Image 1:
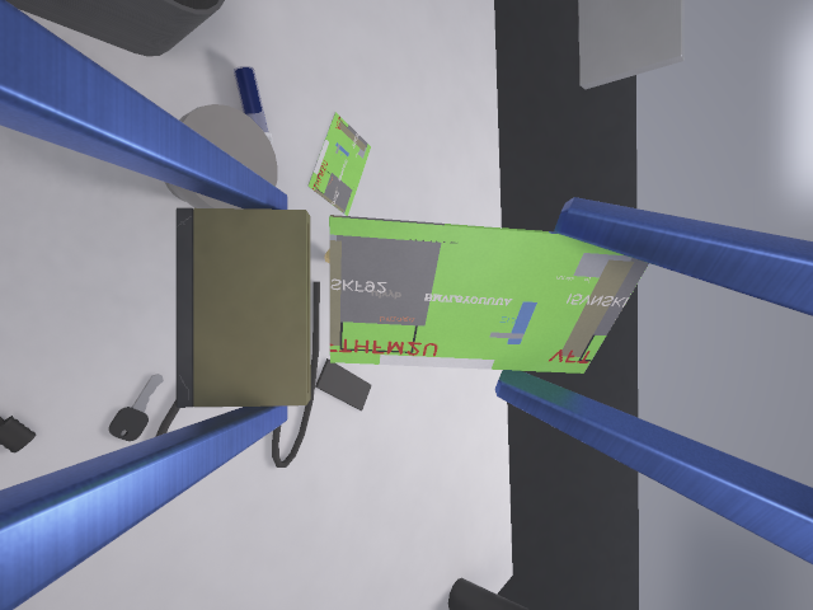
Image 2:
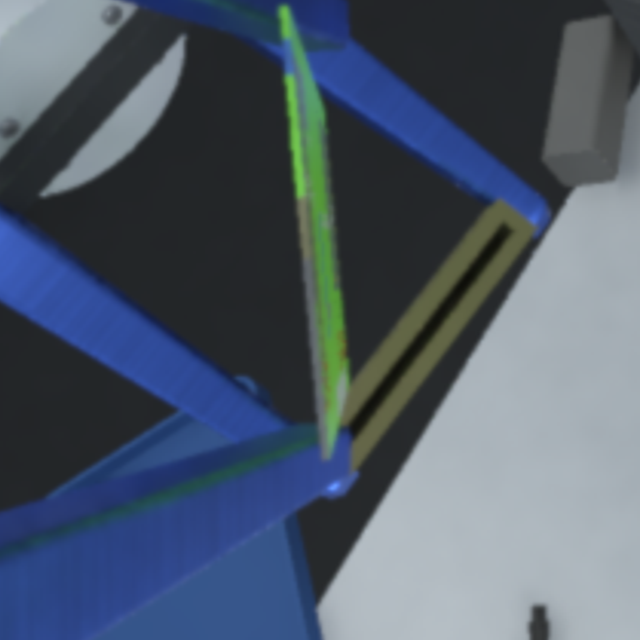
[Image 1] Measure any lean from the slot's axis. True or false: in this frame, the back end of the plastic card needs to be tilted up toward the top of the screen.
True

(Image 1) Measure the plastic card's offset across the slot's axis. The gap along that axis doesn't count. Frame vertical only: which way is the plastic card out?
Toward the top

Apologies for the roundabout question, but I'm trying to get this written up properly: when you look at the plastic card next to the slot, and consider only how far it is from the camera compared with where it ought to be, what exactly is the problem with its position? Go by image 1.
It's too close to the camera
